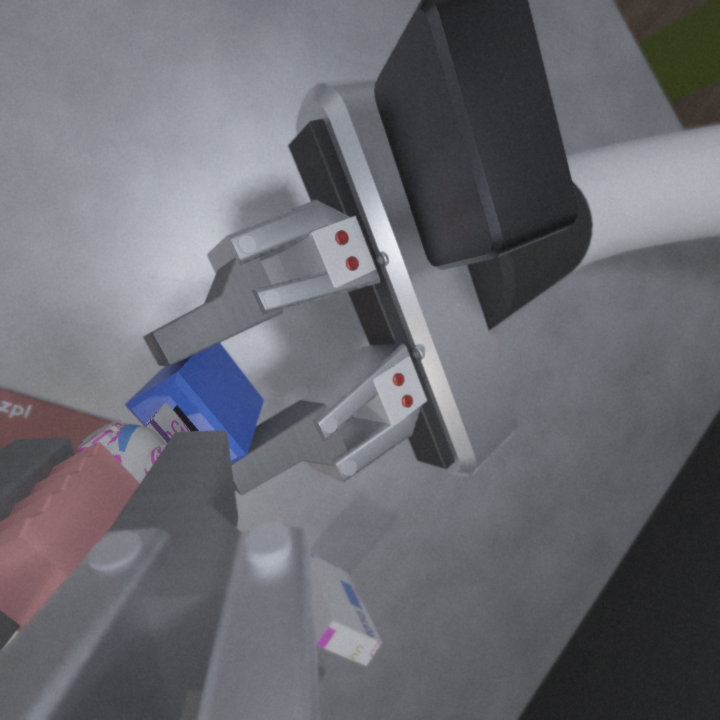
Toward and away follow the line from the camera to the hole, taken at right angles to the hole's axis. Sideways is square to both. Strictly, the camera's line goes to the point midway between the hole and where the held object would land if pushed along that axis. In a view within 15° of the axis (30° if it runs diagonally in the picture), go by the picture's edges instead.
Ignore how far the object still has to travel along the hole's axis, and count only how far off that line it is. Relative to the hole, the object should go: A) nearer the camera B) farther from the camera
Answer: B
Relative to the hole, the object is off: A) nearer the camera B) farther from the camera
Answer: A
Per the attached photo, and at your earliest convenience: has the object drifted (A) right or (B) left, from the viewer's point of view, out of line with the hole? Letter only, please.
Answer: B
